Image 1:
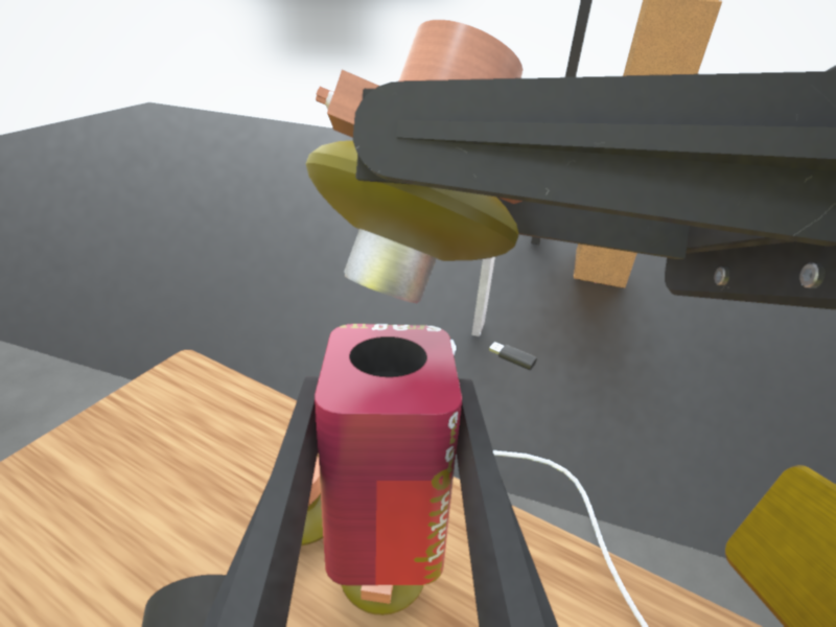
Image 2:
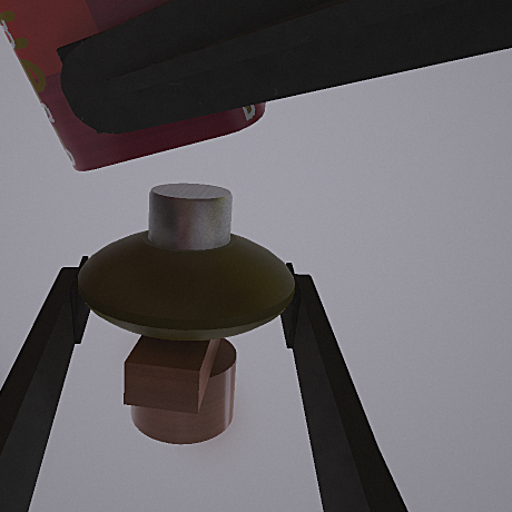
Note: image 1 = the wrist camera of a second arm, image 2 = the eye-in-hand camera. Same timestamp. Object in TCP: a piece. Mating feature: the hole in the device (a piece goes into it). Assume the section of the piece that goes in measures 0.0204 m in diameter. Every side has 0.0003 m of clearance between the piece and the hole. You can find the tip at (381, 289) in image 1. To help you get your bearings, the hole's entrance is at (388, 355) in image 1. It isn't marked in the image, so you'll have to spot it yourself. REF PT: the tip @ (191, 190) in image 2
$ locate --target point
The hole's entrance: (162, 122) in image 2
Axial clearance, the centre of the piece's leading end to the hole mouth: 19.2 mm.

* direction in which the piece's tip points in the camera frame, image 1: [-0.36, 0.93, 0.10]
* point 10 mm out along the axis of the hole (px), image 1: (389, 322)
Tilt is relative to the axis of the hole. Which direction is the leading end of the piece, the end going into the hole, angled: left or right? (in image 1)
left
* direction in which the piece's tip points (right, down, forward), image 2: [0.05, -0.98, -0.19]
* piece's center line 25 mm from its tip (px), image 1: (417, 194)
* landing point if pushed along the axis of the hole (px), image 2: (162, 119)
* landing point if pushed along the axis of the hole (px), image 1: (380, 354)
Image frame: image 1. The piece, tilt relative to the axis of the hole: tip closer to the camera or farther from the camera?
closer
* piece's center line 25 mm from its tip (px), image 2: (187, 286)
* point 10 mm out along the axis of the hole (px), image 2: (177, 161)
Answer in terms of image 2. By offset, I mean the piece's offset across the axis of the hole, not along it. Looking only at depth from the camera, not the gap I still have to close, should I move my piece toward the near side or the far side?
Toward the near side.
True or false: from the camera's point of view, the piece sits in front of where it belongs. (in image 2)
False
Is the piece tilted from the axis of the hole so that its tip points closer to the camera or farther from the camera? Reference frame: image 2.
farther
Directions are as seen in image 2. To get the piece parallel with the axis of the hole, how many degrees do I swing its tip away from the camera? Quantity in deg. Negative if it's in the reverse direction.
-13
